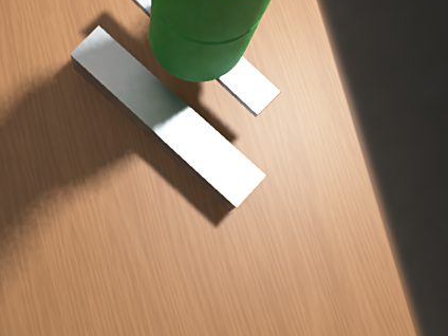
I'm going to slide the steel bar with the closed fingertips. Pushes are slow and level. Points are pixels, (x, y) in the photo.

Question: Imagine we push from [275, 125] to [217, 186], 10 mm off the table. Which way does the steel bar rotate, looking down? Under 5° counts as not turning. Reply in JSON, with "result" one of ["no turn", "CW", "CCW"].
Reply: {"result": "CW"}
